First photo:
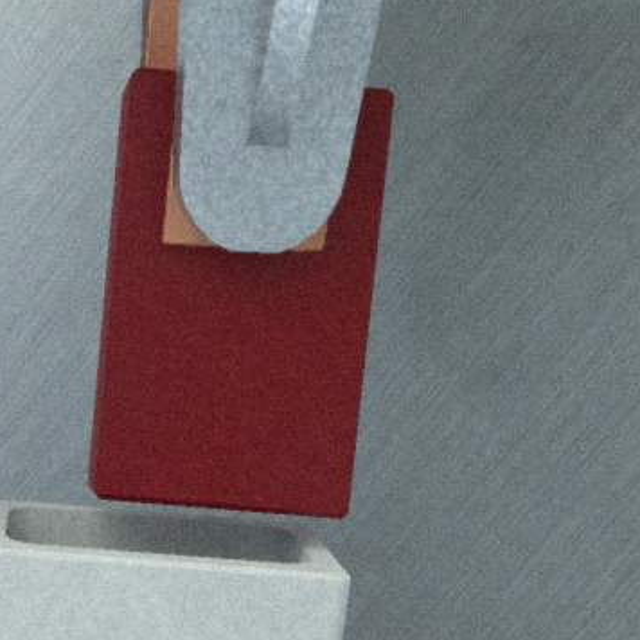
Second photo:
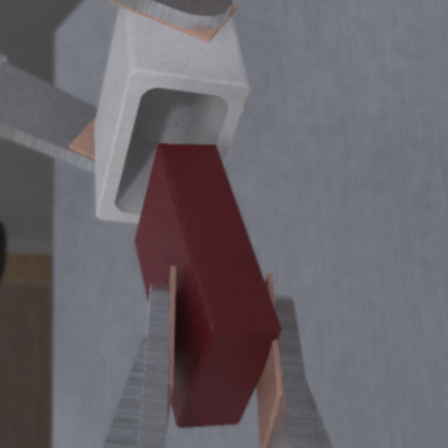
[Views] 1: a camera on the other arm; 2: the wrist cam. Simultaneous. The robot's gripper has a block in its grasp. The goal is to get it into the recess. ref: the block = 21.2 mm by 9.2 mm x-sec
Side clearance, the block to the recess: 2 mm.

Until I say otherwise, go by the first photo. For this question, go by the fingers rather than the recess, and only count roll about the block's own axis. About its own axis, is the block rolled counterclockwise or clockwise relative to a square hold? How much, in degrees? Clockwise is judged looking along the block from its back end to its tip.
Clockwise, 7°
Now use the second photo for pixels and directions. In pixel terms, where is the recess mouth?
[168, 157]
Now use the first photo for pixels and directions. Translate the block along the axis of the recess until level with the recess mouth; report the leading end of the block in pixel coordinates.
[209, 533]
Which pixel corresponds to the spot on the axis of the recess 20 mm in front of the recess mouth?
[177, 297]
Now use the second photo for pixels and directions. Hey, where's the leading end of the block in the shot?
[173, 193]
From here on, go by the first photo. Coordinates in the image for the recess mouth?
[153, 533]
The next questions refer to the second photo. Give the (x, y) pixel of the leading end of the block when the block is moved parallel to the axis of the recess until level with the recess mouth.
[171, 182]
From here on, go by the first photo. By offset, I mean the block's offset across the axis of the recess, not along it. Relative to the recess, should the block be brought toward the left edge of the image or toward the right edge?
It should be brought toward the left edge.
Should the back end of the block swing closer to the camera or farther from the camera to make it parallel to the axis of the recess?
Closer
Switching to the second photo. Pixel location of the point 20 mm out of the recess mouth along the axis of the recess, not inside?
[180, 252]
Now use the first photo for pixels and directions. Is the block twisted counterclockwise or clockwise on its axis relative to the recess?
Counterclockwise
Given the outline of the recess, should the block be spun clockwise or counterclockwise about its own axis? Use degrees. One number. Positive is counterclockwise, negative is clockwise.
-2
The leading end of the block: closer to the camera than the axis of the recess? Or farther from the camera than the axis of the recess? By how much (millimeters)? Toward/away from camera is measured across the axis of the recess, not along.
Farther, 2 mm
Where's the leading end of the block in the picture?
[212, 504]
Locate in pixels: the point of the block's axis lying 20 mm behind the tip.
[235, 269]
